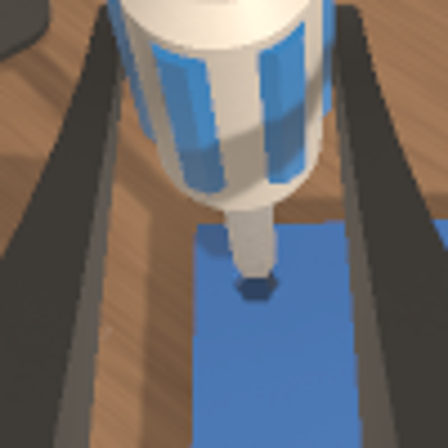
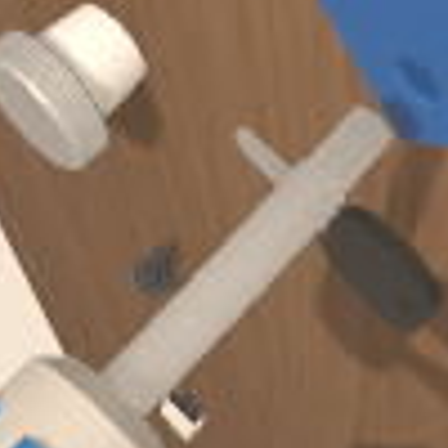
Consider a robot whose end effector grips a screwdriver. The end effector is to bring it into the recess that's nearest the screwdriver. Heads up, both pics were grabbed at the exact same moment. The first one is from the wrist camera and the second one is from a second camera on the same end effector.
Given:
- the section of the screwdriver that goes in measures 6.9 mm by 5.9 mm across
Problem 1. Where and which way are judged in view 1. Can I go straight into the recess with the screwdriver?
Not yet. Swing the screwdriver's back end 3.6° right, pivoting on its leading end. Shift the screwdriver 0.06 cm to the near side. Then guide it straight in.
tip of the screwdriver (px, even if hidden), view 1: (255, 261)
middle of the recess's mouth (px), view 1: (255, 281)
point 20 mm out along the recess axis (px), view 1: (258, 238)
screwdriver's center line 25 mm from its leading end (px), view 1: (248, 205)
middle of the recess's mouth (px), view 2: (417, 81)
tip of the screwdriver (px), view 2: (373, 123)
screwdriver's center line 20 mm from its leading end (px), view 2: (268, 240)
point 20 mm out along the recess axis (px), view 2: (310, 185)
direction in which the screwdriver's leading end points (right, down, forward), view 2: [0.71, -0.70, 0.12]
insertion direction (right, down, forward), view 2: [0.75, -0.65, 0.13]
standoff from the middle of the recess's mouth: 0.80 cm
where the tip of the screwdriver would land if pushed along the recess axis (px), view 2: (414, 83)
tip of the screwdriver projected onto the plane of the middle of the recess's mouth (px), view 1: (254, 278)
